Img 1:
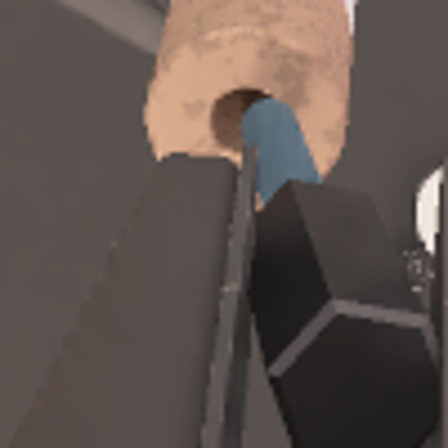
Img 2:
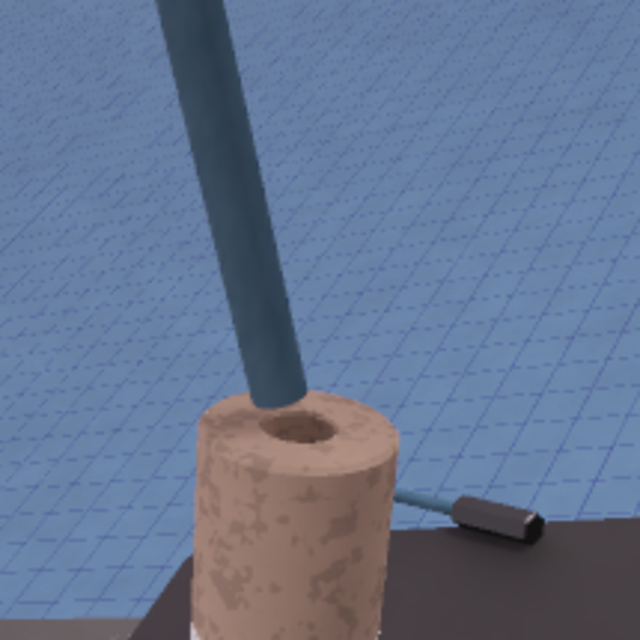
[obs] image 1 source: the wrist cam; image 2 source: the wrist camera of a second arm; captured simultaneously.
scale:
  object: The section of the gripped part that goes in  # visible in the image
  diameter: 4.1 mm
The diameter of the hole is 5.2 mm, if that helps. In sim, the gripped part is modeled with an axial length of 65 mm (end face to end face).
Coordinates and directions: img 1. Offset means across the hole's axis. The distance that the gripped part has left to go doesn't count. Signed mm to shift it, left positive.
1.7 mm

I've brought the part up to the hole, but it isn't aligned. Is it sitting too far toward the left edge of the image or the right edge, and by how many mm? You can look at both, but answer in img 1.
The right edge, 1.7 mm

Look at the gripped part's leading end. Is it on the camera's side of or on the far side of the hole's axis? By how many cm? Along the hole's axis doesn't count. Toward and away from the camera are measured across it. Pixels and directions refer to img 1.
0.07 cm to the camera's side

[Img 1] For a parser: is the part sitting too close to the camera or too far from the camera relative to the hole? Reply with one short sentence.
It is too close to the camera.

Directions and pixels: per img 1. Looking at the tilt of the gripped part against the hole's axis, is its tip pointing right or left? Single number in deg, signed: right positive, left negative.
-5

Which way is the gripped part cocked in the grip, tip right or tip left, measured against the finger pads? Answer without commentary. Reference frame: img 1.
left

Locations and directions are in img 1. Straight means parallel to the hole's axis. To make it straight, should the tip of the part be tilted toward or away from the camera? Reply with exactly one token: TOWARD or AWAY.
TOWARD

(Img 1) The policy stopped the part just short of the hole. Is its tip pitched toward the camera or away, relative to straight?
Its tip is pitched away from the camera.
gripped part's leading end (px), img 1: (269, 127)
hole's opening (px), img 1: (245, 122)
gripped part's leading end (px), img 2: (279, 395)
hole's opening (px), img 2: (299, 426)
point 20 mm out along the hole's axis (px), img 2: (320, 131)
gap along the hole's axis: 0.18 cm
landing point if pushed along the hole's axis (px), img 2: (278, 419)
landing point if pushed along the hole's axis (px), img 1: (270, 116)

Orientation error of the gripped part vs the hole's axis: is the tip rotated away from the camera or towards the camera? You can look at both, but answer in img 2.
away

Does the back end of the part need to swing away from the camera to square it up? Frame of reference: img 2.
Yes

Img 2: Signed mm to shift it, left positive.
-1.5 mm

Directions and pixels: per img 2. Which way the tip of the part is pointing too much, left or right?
It points too much to the right.

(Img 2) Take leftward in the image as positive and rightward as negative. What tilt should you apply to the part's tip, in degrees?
15°
